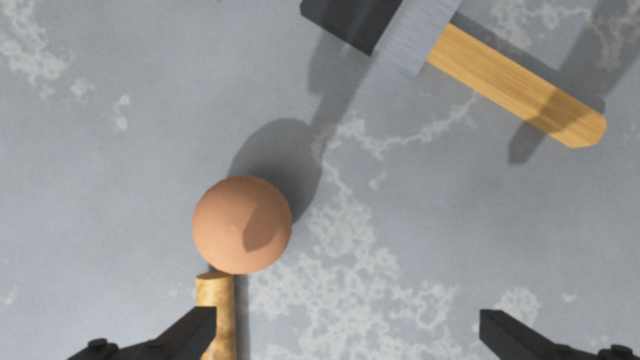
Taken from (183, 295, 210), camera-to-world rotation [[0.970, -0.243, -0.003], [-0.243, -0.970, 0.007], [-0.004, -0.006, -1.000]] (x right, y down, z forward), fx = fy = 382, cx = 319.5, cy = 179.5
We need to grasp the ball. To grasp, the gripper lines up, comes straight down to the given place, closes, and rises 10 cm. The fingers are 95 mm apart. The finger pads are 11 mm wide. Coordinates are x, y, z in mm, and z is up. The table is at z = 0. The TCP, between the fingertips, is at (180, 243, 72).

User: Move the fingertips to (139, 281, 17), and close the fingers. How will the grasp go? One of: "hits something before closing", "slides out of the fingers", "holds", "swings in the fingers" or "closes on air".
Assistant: holds

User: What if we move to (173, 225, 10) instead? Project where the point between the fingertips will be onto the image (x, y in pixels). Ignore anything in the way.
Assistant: (335, 315)

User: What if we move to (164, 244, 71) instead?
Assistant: (305, 330)
